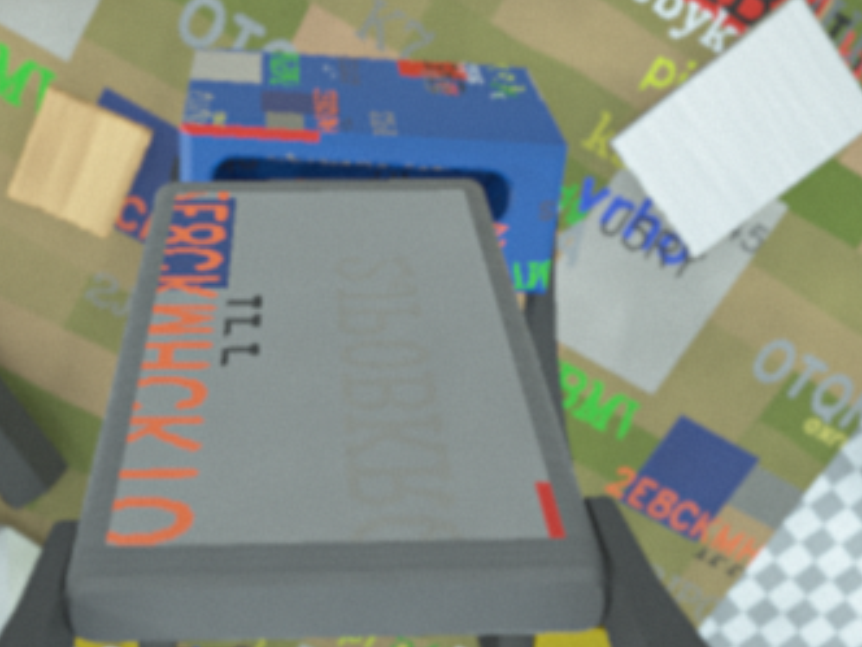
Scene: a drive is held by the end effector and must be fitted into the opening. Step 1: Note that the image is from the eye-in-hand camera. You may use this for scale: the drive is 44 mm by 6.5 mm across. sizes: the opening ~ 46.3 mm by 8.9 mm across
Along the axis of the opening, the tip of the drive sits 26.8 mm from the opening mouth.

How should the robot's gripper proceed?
Twist the drive 4° clockwise, as seen from its tail end. Move the drive 0.0061 m to the right and 0.0094 m further from the camera. Then push it straight in.

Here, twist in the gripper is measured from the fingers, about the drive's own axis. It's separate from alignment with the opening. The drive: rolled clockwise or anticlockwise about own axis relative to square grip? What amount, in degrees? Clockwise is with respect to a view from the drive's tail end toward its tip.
clockwise, 2°
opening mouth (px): (362, 193)
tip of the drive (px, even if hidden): (320, 201)
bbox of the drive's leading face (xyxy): [162, 182, 475, 220]
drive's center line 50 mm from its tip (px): (327, 372)
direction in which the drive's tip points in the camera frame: [-0.04, -0.51, 0.86]
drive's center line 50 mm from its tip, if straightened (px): (330, 373)
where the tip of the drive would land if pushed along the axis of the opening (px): (316, 138)
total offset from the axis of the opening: 0.0112 m
